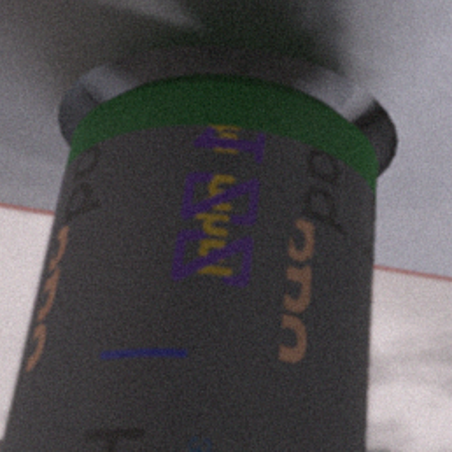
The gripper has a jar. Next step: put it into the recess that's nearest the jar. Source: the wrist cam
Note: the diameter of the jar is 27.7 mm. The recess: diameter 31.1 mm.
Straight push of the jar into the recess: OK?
Yes. It's lined up and straight, so guide it straight in.
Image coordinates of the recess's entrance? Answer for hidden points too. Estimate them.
(229, 137)
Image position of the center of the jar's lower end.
(228, 141)
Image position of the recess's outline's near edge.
(241, 47)
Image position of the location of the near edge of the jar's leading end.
(237, 75)
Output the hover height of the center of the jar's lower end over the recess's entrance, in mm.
0 mm
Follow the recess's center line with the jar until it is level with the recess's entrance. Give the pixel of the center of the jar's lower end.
(229, 139)
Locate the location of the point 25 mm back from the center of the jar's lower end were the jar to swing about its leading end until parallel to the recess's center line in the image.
(189, 433)
